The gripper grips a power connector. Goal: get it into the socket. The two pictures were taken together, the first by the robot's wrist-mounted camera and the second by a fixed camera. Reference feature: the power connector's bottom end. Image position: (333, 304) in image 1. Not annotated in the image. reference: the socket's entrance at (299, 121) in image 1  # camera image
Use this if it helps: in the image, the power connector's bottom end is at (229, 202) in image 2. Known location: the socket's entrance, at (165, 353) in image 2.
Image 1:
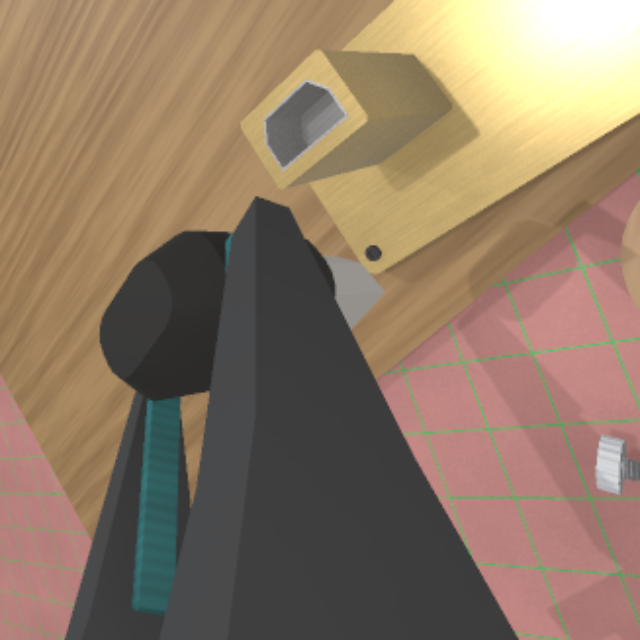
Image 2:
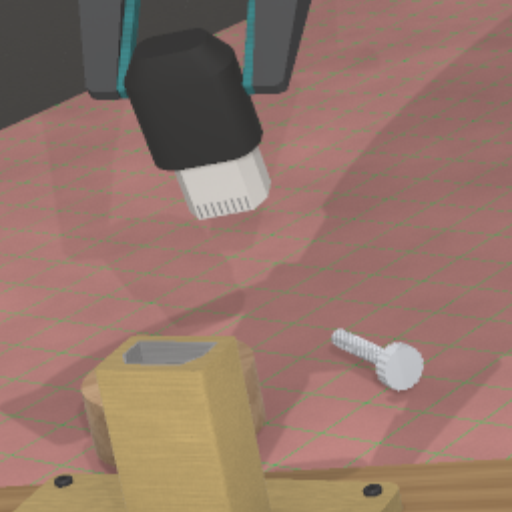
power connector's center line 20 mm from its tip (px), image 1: (254, 310)
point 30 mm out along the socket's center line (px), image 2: (137, 225)
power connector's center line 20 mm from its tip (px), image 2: (202, 129)
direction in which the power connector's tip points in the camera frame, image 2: [0.22, 0.80, 0.56]
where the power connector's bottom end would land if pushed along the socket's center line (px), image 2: (246, 288)
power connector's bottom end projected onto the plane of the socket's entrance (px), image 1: (386, 274)
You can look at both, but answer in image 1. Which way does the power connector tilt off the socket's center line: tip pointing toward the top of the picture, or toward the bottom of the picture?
down
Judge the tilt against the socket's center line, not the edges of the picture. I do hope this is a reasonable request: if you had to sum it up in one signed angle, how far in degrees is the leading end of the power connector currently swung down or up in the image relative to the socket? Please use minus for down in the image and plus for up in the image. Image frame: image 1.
-14°
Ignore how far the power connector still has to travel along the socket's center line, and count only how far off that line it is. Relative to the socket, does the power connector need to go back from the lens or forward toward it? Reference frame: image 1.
Back from the lens, 7.8 mm.
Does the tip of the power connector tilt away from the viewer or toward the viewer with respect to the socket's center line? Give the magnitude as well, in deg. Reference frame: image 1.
3° toward
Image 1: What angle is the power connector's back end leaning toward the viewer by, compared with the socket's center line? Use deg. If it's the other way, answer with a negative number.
-3
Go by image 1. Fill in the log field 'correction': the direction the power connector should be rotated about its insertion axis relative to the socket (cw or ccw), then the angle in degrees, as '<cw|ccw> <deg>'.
cw 15
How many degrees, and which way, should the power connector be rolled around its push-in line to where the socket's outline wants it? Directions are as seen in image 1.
15° clockwise.
